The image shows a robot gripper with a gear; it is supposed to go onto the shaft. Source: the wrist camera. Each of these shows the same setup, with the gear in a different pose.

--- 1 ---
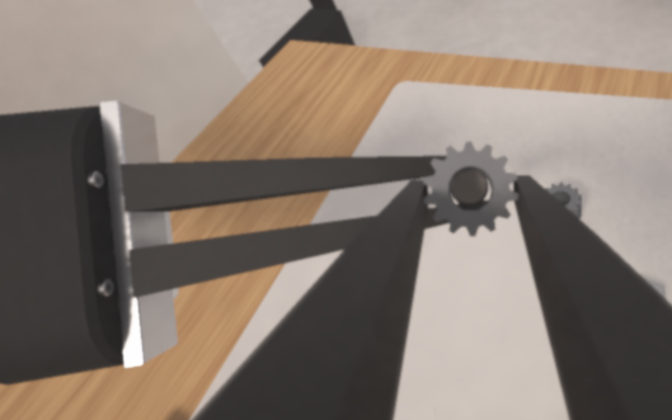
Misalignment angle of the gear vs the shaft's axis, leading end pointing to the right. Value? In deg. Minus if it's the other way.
0

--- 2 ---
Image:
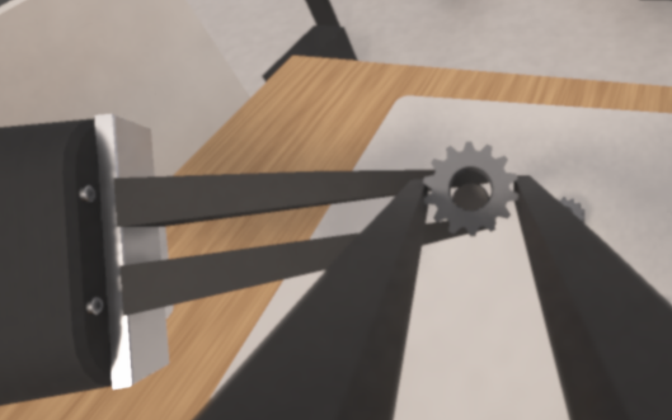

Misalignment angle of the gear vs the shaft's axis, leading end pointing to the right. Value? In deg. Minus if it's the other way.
0

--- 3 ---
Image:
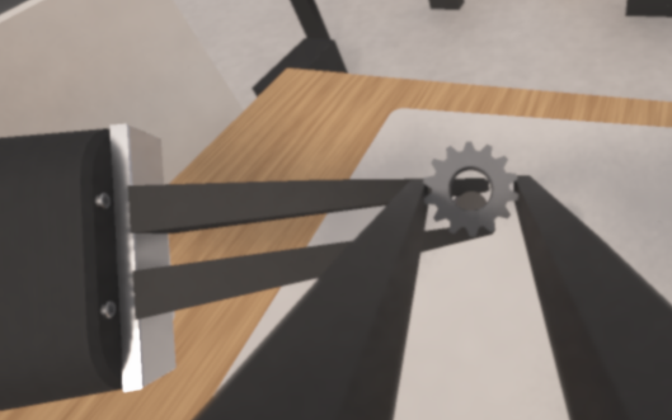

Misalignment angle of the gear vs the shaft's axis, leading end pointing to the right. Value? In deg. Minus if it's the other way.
1
